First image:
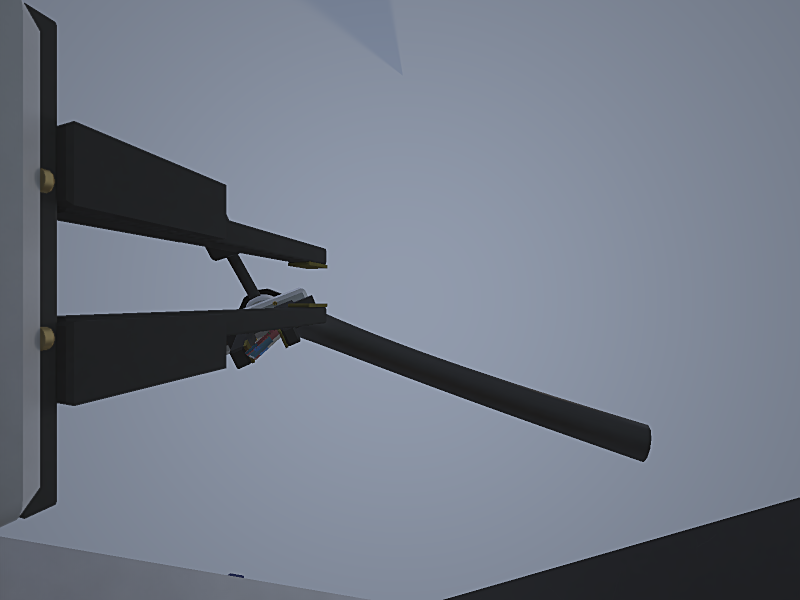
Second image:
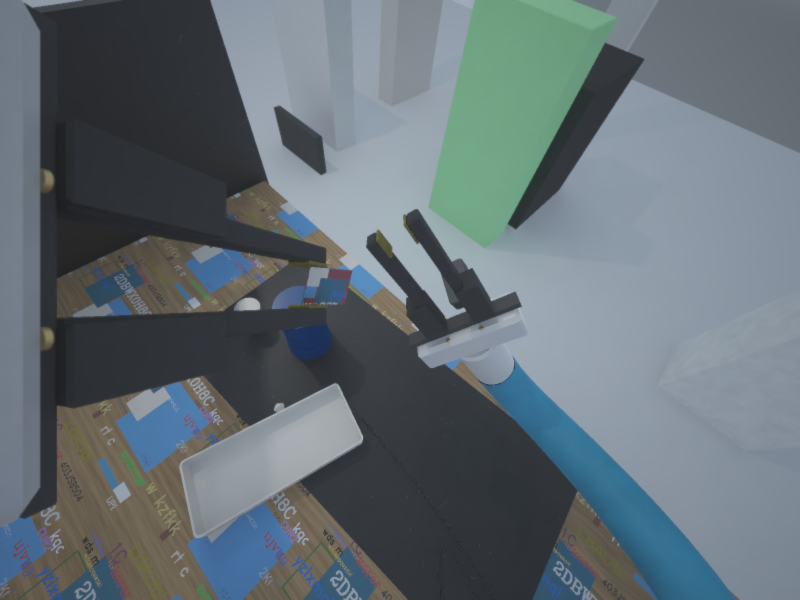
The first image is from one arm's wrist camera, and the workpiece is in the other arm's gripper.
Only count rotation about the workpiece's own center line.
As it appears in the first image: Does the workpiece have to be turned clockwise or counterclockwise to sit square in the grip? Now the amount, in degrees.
Clockwise, 21 deg
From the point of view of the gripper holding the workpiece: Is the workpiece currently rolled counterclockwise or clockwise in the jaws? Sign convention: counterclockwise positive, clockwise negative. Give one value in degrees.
-21
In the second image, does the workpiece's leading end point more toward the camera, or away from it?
Away
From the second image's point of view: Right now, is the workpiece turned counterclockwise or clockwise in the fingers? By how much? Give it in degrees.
Clockwise, 21 deg
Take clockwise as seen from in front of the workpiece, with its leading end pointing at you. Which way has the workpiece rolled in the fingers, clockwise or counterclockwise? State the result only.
Counterclockwise
